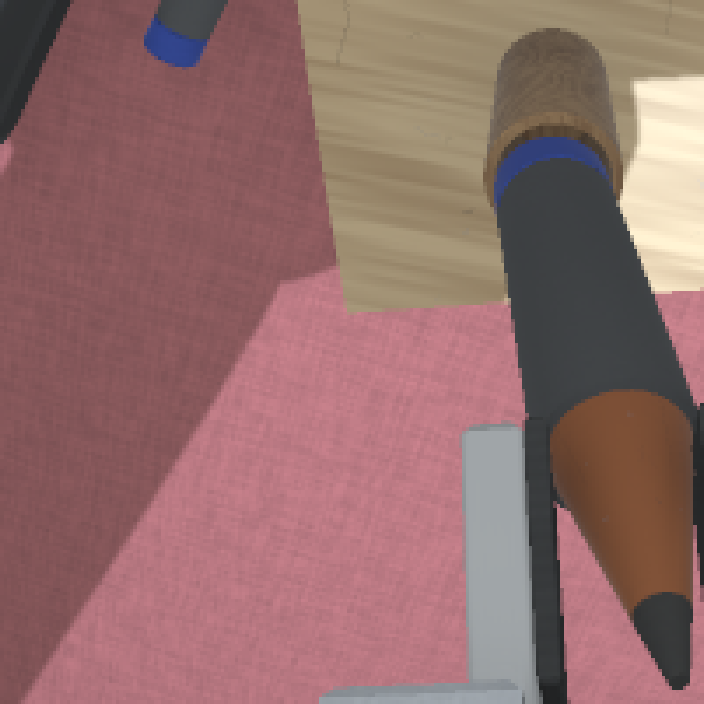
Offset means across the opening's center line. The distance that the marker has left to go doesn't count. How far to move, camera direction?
2 mm away from the camera.
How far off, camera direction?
2 mm too close to the camera.
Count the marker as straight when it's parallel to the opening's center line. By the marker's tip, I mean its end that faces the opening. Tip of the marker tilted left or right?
Left
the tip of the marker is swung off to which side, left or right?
left
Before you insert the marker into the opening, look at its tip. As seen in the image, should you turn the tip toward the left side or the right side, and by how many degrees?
The right side, 5.6 degrees
